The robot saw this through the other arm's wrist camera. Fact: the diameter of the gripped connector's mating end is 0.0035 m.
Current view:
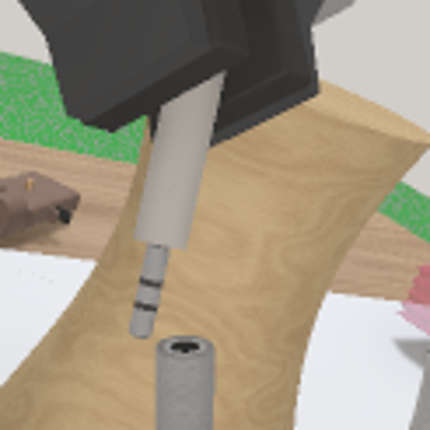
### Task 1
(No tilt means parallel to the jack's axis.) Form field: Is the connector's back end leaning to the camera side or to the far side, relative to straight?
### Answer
The back end leans 13° to the far side.
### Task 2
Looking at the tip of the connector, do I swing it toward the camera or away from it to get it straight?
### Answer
Away
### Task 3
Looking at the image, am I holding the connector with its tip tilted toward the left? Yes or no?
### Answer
Yes
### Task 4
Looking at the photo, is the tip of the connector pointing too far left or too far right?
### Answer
It's pointing too far left.
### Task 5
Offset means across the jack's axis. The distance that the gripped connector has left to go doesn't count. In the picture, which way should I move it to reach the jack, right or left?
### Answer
right
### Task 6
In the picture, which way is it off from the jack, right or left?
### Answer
left
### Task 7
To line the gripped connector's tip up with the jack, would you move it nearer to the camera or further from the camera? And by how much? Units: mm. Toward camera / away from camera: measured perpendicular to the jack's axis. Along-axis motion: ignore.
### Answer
nearer, 2.6 mm
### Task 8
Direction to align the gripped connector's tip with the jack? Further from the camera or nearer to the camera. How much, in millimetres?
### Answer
nearer, 2.6 mm
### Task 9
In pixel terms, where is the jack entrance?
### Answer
(184, 346)
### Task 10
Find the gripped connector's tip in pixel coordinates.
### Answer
(139, 336)
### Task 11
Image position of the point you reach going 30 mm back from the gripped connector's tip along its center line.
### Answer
(183, 135)
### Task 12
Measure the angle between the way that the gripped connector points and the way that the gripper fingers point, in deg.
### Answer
29°
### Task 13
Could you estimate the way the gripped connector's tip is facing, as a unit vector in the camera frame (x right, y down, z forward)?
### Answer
[-0.22, 0.97, 0.06]
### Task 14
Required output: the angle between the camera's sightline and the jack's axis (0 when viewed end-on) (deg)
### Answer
67°
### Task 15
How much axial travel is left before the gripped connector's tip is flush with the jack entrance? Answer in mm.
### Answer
0.5 mm
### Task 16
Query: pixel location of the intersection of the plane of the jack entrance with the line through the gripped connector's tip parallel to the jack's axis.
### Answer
(139, 340)
